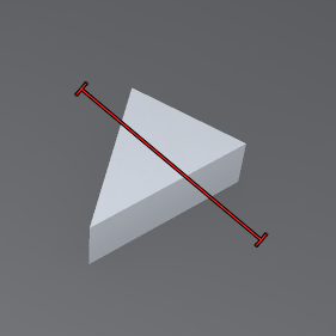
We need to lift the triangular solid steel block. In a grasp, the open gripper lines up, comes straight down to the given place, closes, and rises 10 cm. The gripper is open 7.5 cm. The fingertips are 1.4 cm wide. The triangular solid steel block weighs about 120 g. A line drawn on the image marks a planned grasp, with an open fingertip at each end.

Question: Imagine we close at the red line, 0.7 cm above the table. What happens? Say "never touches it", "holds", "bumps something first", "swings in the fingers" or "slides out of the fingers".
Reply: holds
